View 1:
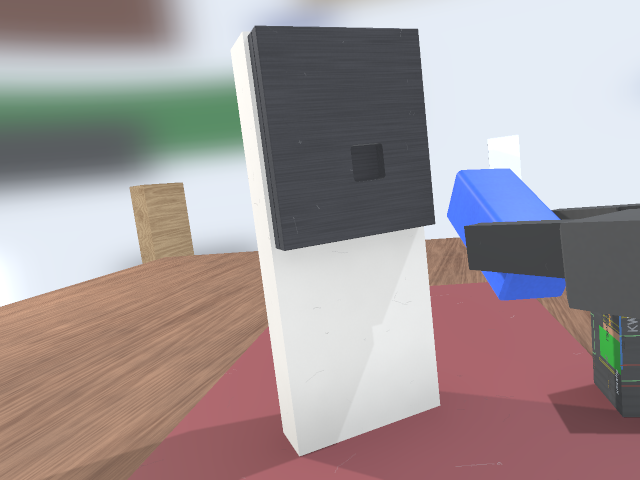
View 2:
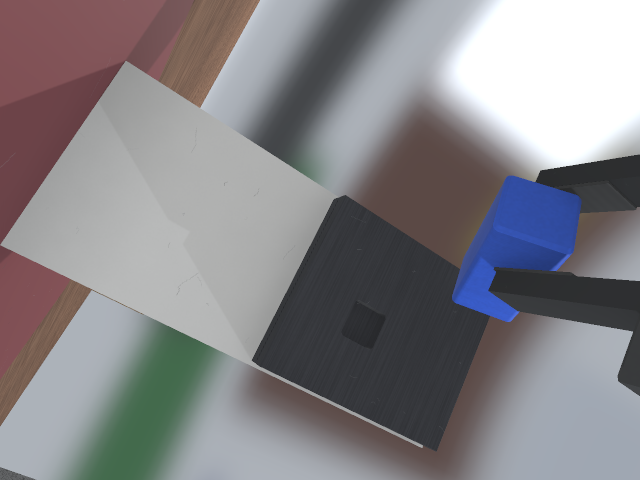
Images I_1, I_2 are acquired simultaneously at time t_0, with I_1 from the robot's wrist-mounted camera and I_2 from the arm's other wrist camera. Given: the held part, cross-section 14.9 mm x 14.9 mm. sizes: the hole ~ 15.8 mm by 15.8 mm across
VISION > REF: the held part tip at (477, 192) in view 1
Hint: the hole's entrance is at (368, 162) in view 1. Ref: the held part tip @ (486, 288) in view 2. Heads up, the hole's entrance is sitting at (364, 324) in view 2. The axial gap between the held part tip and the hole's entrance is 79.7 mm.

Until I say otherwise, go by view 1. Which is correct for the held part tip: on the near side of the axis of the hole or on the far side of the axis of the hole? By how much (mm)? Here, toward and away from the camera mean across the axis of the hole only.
Near side, 12.7 mm
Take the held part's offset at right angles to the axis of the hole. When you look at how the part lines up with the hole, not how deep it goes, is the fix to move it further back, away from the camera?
Yes
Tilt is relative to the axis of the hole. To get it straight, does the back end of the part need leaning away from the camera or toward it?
Away from the camera
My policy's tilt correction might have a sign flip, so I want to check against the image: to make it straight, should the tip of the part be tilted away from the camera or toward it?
The tip should be tilted toward the camera.
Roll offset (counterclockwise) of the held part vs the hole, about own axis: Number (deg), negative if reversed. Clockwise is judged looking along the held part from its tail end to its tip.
0
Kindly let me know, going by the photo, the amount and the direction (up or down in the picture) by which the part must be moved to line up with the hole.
Up, 13.8 mm
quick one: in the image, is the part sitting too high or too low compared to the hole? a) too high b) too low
b
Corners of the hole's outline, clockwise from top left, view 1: (350, 145), (382, 142), (385, 178), (354, 182)
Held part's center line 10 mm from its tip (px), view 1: (493, 213)
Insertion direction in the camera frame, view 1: [-0.38, -0.07, 0.92]
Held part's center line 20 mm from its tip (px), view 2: (514, 246)
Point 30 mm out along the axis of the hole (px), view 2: (402, 333)
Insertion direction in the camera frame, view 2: [-0.37, 0.06, 0.93]
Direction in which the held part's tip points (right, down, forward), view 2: [-0.01, 0.53, 0.85]
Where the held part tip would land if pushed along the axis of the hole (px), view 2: (350, 281)
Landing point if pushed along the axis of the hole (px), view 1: (345, 197)
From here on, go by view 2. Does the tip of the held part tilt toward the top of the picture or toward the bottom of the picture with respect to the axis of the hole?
Down
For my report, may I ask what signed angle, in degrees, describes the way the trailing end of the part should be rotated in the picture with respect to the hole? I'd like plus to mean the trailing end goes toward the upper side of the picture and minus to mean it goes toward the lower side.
-25°
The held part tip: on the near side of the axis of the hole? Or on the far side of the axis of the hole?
Near side
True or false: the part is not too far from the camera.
True
